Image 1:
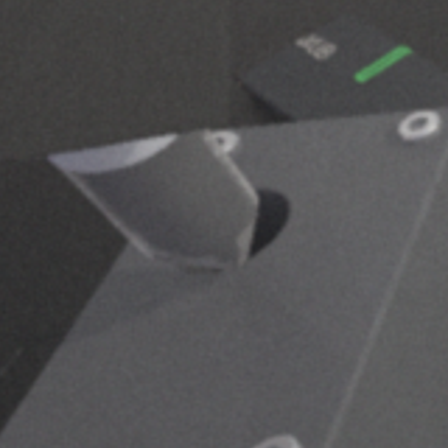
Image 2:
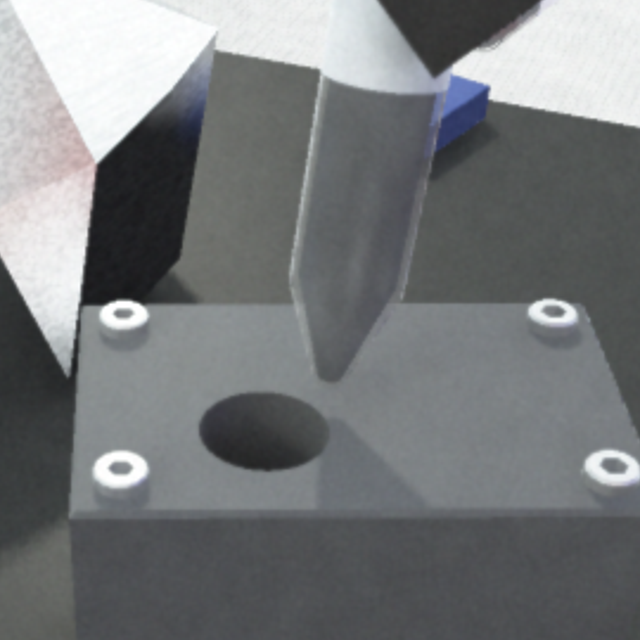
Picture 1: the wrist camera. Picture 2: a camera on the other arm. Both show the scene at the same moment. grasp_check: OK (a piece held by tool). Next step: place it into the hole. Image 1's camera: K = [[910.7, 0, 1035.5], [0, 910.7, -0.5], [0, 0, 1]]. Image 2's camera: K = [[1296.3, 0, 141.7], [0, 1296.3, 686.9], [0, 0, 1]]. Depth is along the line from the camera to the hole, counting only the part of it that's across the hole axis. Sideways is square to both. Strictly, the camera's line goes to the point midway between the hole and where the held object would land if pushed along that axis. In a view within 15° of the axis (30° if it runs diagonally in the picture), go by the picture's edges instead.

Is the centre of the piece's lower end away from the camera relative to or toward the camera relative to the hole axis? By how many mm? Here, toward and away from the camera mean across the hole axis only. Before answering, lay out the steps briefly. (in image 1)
Image 1: leading end at (233,259), hole at (232,230)
Image 2: leading end at (327,384), hole at (264,430)
Let g be the gap along the axis, d the offset away from image 1's camera, and s the offset downward in image 1
s ≈ 2.3 mm
In image 1 it looks -3.5 mm out along the axis: 0.77 g + 0.64 d - 0.01 s = -3.5
In image 2 it looks 5.6 mm out along the axis: 0.8 g - 0.48 d - 0.34 s = 5.6
Solving: g = 2.7 mm, d = -8.7 mm
Answer: toward, 8.7 mm

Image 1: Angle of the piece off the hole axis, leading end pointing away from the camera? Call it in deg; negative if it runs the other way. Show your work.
Leading end at (233,259)
20 mm back along its center line: (168,183)
If it were straight, that would be at (142,173)
The difference has a component of 20.1 px toward the camera
At about 5.06 px/mm, that's 20.1 / 5.06 = 4.0 mm
Its top leans asin(4.0 / 20) = 12° that way, so its leading end points away from the camera
Answer: 12
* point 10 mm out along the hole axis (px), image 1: (191,189)
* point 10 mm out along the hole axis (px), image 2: (269,354)
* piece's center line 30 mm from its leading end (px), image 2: (379,105)
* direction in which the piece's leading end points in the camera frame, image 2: [-0.09, 0.79, 0.60]
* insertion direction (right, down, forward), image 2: [0.01, 0.67, 0.74]
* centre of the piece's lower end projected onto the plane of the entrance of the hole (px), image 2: (325,404)
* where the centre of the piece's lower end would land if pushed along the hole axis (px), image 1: (244,269)
